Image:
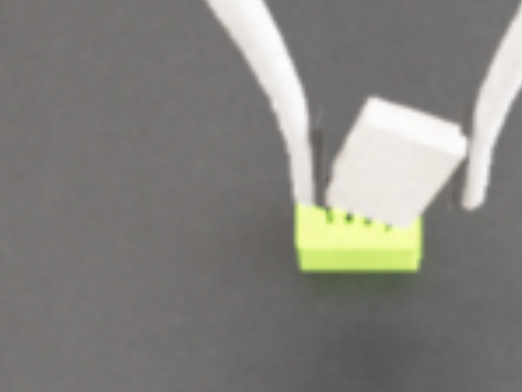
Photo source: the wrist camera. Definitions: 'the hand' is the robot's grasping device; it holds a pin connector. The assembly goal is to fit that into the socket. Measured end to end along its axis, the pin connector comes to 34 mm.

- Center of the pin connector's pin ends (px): (356, 220)
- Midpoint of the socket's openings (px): (358, 218)
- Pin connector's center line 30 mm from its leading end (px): (409, 138)
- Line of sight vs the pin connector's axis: 28°
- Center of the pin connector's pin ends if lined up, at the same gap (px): (357, 191)
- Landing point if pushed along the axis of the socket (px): (358, 246)
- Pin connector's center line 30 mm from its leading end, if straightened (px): (353, 139)
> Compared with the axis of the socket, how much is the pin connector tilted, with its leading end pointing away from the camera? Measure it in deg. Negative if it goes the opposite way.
-1
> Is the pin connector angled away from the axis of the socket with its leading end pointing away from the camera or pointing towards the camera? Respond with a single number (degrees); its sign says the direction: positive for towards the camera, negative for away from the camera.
1
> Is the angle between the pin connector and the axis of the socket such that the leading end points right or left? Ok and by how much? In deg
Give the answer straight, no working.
Left, 16°
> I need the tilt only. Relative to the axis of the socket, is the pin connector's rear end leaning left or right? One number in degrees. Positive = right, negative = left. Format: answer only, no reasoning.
16
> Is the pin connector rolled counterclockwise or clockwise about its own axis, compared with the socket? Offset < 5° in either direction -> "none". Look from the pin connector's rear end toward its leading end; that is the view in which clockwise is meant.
Clockwise
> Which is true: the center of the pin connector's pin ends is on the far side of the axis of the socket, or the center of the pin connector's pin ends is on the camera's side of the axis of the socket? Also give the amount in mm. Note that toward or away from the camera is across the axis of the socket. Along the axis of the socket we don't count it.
Camera's side, 5 mm
